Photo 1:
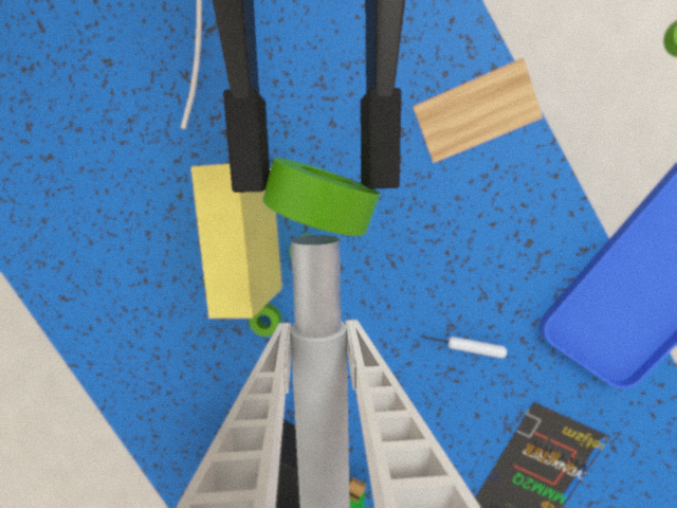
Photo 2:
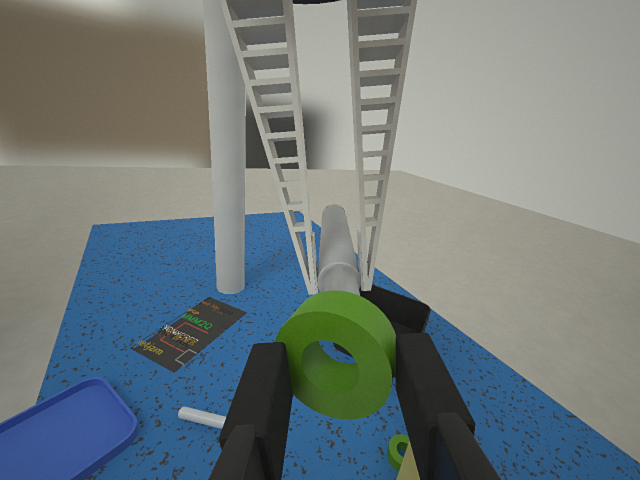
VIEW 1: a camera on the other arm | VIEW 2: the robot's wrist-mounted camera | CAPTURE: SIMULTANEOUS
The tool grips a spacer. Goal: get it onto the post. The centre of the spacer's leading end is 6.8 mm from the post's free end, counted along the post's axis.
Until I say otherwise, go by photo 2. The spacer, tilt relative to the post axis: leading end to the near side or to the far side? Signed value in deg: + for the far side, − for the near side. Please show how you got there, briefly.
Leading end at (342, 339)
10 mm back along its center line: (331, 363)
If it were straight, that would be at (344, 366)
The difference has a component of 2.1 px to the near side
At about 3.29 px/mm, that's 2.1 / 3.29 = 0.6 mm
Its rear end leans asin(0.6 / 10) = 3° that way, so its leading end points to the far side
Answer: +3

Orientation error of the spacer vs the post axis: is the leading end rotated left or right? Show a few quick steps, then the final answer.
Leading end at (342, 339)
10 mm back along its center line: (331, 363)
If it were straight, that would be at (344, 366)
The difference has a component of 13.3 px left
At about 4.06 px/mm, that's 13.3 / 4.06 = 3.3 mm
Its rear end leans asin(3.3 / 10) = 19° that way, so its leading end points right
Answer: Right
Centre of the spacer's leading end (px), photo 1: (315, 215)
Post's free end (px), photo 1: (315, 239)
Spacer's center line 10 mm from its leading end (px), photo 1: (326, 181)
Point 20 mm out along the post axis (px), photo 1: (312, 167)
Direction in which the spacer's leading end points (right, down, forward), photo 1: [-0.31, 0.91, 0.27]
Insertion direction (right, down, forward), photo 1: [0.02, 0.97, 0.25]
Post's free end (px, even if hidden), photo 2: (342, 323)
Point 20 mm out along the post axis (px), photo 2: (346, 374)
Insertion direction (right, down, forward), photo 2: [-0.01, -0.32, 0.95]
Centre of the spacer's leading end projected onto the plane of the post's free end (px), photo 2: (341, 325)
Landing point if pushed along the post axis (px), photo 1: (316, 239)
